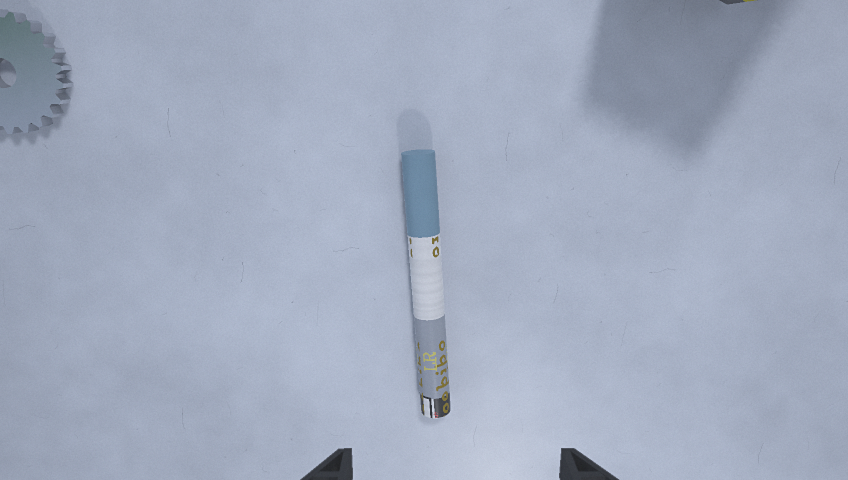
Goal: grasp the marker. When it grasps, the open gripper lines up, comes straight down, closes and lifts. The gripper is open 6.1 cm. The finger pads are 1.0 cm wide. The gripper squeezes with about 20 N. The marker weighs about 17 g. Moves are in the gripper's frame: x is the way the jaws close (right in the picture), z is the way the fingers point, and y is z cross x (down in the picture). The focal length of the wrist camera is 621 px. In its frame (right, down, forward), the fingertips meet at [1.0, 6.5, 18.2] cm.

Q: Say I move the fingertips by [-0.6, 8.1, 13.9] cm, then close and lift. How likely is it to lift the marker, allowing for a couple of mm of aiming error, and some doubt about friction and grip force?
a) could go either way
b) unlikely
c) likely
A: b

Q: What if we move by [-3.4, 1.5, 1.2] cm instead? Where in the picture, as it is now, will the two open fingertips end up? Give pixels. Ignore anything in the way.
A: [251, 478] and [441, 477]

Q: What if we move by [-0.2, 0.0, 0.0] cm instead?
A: [344, 462] and [551, 462]
